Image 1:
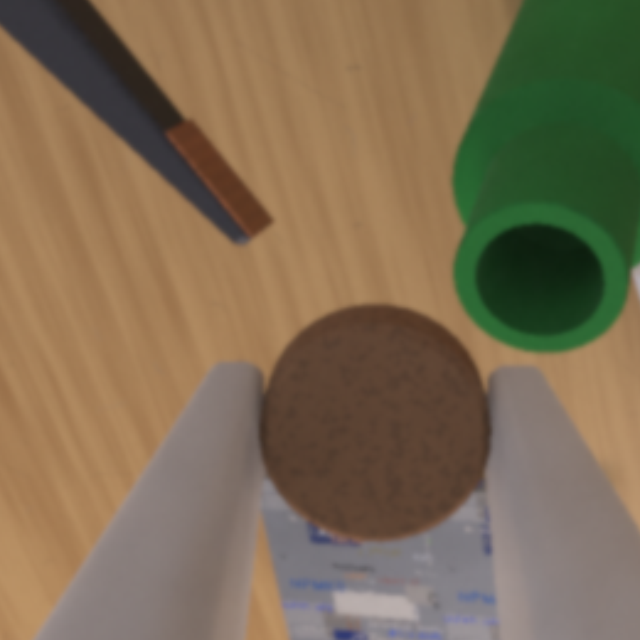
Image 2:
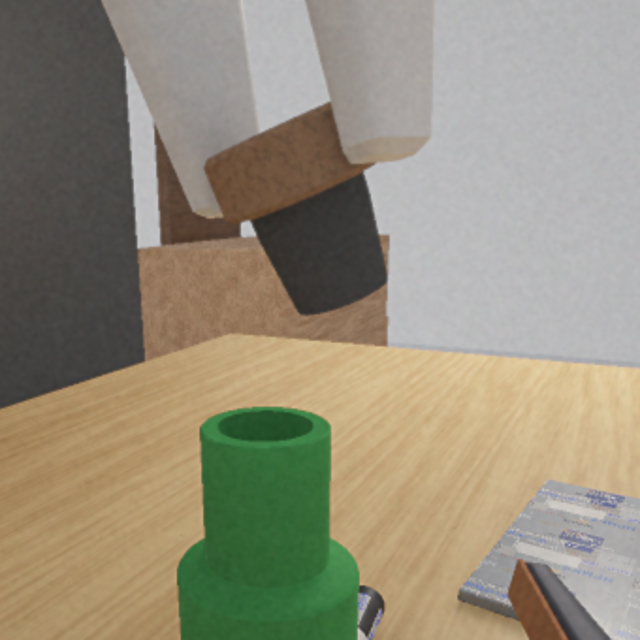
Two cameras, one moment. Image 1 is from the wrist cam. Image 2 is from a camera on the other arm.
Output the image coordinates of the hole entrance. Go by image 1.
x=539, y=281
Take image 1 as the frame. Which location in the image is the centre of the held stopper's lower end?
x=375, y=364
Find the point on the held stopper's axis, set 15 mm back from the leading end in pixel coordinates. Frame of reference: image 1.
x=375, y=399
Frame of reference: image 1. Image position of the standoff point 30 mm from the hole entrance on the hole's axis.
x=508, y=393
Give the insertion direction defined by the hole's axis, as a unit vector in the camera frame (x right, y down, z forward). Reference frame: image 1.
[0.25, -0.55, 0.79]
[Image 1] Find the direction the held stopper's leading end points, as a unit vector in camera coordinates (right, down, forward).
[0.03, -0.30, 0.95]
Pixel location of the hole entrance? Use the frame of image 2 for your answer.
x=265, y=425
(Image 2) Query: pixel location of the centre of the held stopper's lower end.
x=342, y=295
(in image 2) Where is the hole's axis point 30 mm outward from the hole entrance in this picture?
x=262, y=275
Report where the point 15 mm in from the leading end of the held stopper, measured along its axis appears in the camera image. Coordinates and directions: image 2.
x=311, y=211
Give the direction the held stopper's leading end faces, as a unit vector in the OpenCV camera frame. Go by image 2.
[0.39, 0.87, 0.29]
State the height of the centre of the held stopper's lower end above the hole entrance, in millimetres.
27.5 mm
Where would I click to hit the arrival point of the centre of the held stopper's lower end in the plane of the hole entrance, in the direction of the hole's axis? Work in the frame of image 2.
x=339, y=446
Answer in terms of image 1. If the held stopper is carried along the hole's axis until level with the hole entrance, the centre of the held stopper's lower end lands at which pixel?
x=417, y=266
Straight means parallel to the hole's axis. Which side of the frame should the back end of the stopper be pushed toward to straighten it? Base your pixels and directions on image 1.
Left
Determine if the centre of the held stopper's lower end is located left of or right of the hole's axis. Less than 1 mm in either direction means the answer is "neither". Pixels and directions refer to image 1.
Left
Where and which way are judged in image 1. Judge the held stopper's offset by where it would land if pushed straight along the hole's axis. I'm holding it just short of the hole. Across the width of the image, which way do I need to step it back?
To the right.
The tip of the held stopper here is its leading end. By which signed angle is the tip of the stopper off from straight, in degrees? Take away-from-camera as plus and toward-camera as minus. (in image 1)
+20°
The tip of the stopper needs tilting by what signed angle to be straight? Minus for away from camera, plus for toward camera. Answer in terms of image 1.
+20°
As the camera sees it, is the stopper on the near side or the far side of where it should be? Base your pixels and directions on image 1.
the far side
